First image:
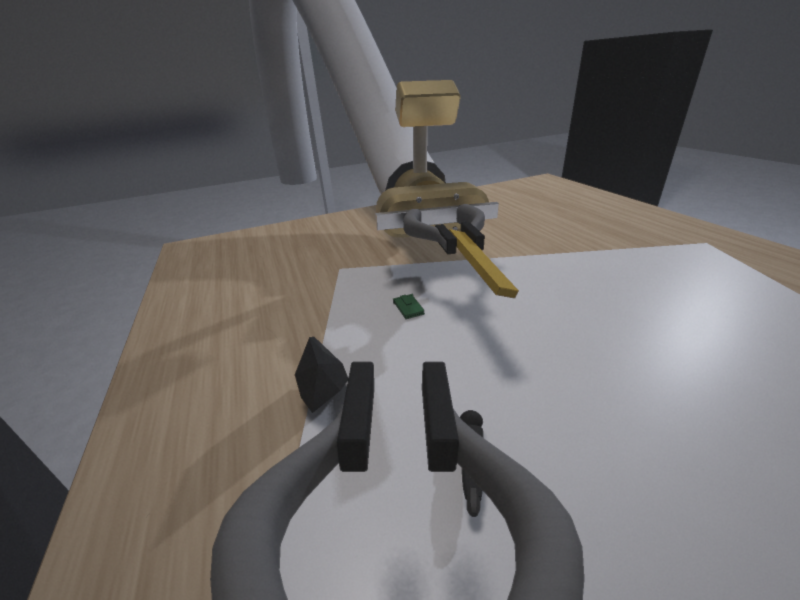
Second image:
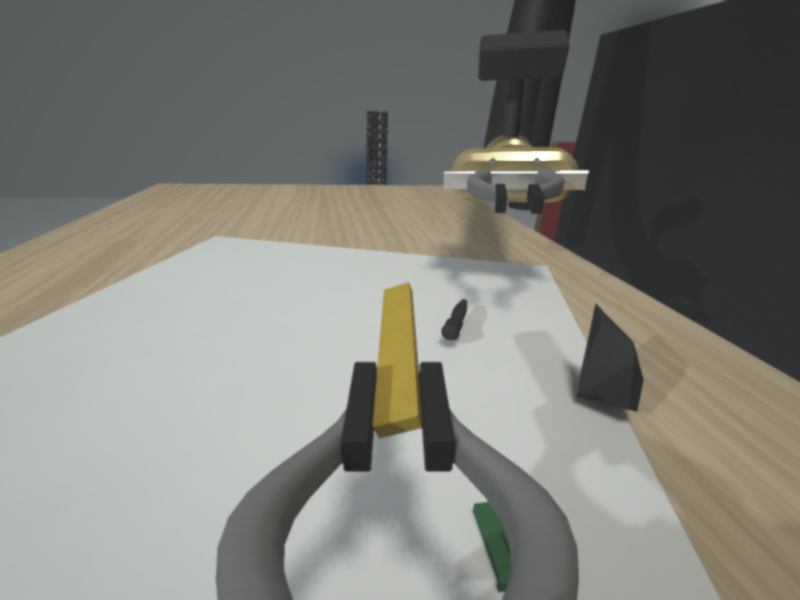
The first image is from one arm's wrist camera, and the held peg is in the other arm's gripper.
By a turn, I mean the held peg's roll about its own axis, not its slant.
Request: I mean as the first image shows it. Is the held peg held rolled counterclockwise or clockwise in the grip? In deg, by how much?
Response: 19 degrees clockwise
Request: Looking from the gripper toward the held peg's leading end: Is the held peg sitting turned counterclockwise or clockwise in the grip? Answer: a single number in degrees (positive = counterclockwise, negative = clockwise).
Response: 19
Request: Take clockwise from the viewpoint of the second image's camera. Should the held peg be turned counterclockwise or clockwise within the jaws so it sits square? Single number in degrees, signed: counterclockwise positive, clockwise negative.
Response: -19
